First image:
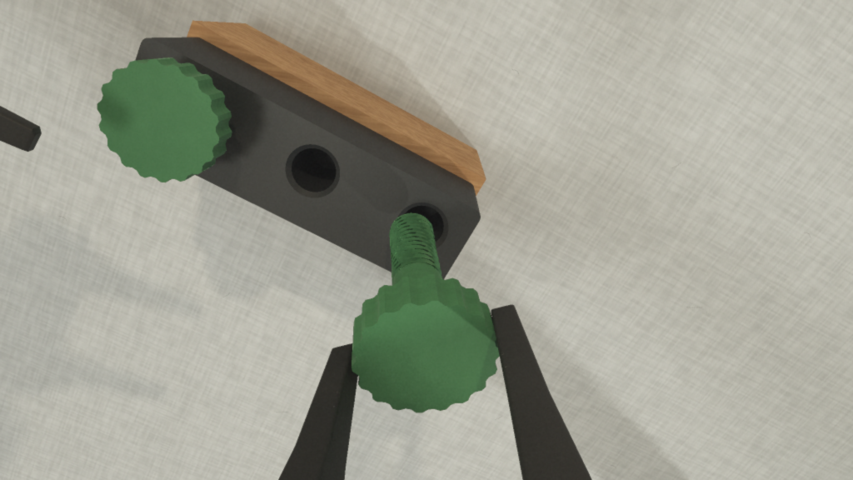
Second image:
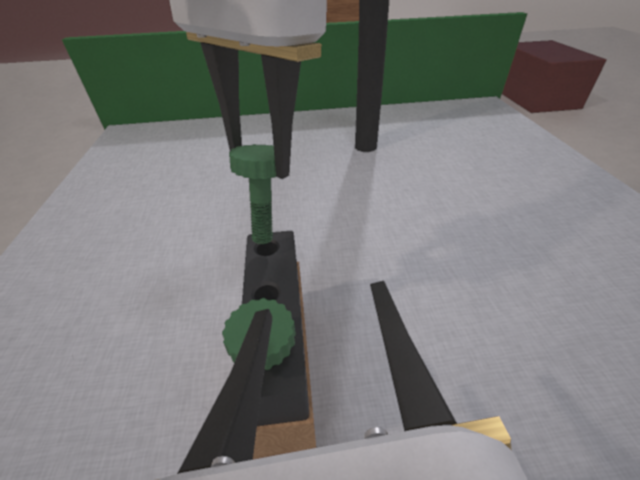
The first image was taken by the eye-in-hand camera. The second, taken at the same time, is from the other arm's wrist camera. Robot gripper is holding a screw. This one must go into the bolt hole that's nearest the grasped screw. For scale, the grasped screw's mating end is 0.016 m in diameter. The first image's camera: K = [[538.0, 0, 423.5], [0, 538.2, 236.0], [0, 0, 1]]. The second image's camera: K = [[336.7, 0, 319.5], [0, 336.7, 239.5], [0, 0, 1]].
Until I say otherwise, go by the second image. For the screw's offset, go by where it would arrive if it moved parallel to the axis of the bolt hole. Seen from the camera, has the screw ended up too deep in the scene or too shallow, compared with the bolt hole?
Too shallow

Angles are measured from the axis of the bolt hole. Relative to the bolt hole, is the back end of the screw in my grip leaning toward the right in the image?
Yes

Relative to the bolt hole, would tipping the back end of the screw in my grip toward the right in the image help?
No

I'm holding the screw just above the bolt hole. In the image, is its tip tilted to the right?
No

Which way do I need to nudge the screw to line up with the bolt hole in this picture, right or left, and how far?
Right, 2.0 mm

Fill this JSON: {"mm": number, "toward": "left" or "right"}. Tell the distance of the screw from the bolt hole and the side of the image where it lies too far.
{"mm": 2.0, "toward": "left"}

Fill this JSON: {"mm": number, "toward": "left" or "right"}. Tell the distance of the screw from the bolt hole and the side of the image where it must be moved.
{"mm": 2.0, "toward": "right"}

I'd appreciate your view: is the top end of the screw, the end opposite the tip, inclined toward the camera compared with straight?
No
